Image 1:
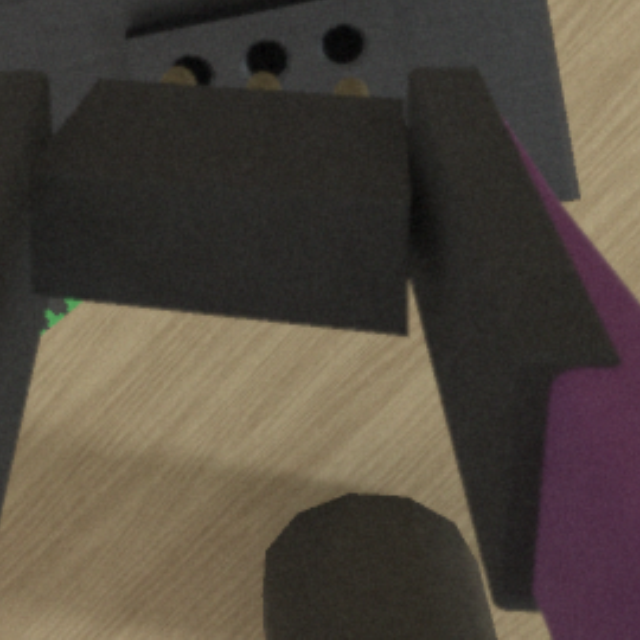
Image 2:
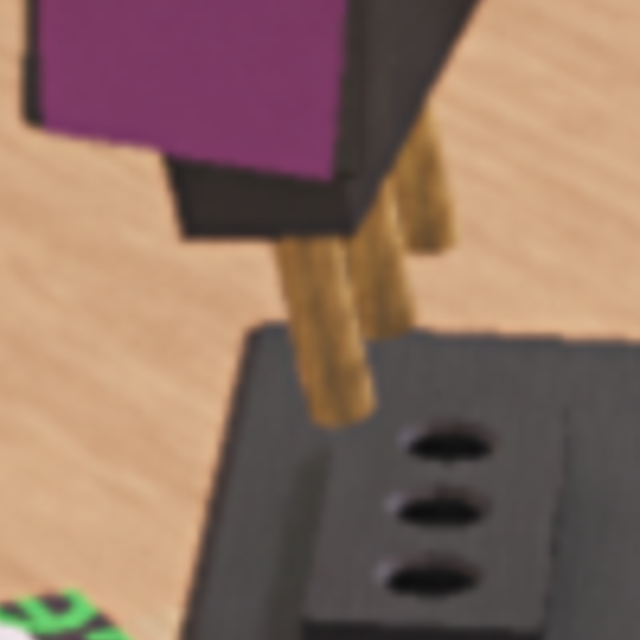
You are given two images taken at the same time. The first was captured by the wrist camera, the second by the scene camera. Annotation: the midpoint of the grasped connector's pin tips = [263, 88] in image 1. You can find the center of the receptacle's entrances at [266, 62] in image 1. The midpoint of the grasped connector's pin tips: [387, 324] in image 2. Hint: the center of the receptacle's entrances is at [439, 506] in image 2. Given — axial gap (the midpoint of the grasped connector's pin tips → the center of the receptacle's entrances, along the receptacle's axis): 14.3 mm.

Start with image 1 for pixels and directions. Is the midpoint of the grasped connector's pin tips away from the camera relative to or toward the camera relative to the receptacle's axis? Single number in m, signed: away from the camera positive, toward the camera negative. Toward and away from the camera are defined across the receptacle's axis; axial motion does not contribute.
-0.0040

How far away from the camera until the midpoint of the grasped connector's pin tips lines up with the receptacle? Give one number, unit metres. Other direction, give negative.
0.0040
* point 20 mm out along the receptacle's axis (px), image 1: [272, 137]

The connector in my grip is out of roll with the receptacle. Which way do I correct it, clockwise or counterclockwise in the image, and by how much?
Counterclockwise, by 12°.

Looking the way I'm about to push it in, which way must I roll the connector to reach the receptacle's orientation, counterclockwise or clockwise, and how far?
Counterclockwise, 12°.
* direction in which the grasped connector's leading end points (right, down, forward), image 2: [0.16, 0.80, 0.57]
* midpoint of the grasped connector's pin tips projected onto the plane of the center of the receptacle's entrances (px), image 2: [383, 504]

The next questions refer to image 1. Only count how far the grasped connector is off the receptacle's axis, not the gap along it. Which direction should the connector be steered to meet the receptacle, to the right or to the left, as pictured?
It should be steered to the right.

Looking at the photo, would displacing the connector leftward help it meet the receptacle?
No
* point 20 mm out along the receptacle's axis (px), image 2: [445, 252]

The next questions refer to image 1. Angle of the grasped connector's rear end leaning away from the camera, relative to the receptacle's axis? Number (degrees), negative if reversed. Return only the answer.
-11
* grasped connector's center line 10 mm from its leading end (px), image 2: [360, 203]
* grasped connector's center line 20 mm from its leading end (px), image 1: [244, 149]
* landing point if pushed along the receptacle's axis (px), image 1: [260, 39]

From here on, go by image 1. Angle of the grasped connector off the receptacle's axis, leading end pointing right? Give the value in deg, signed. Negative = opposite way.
8

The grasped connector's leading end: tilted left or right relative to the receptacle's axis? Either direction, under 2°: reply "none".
right
